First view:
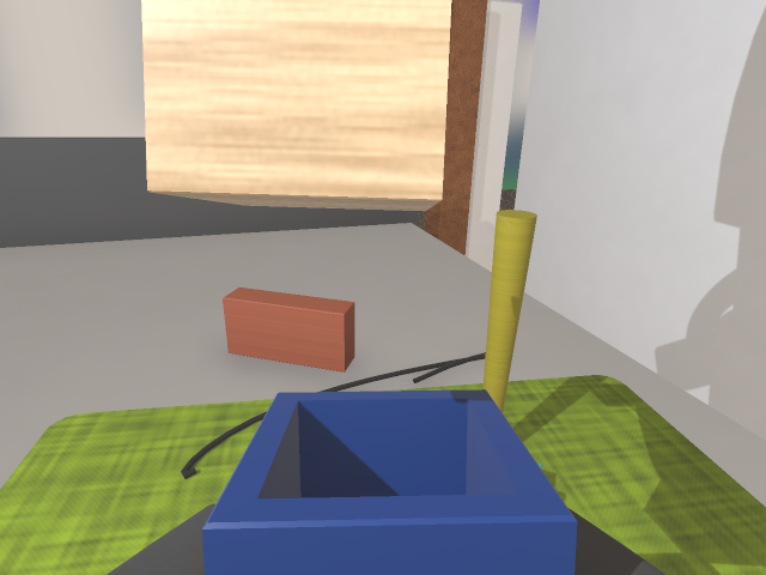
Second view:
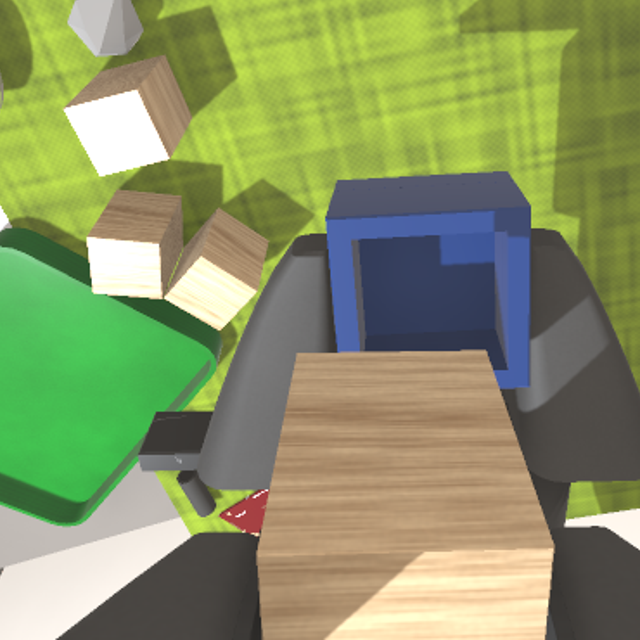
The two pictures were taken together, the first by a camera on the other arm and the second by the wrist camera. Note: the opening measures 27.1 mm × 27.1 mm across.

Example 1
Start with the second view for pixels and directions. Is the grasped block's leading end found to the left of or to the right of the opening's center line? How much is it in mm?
Left, 7.5 mm

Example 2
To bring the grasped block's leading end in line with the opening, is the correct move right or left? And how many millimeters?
Right, 7.5 mm

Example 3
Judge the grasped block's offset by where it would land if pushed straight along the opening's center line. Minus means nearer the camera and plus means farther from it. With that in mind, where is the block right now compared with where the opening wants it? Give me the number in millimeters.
+4.9 mm

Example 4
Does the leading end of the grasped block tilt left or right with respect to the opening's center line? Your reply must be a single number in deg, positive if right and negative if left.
-2

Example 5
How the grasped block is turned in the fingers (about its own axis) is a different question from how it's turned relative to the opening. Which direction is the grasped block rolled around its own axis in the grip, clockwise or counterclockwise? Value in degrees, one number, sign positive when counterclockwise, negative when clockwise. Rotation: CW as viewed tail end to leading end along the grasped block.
-1

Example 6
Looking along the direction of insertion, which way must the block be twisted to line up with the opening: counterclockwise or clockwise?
counterclockwise

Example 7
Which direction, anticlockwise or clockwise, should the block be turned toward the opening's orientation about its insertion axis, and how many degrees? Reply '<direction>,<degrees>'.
anticlockwise,4
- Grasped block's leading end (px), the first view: (318, 203)
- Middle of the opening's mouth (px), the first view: (385, 437)
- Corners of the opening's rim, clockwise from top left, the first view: (297, 400), (467, 398), (520, 493), (257, 498)
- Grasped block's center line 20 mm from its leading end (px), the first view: (321, 13)
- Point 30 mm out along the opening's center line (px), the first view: (384, 205)
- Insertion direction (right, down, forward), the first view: [0.01, 0.99, 0.13]
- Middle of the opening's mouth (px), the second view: (432, 306)
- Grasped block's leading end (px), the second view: (391, 432)
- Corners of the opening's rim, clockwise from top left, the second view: (351, 239), (507, 231), (508, 369), (362, 377)
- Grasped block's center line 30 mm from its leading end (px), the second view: (402, 612)
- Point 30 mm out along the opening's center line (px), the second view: (443, 399)
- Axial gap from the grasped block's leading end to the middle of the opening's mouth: 30.0 mm
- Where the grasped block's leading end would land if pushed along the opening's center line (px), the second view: (392, 333)
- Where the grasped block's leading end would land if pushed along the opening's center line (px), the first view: (324, 456)
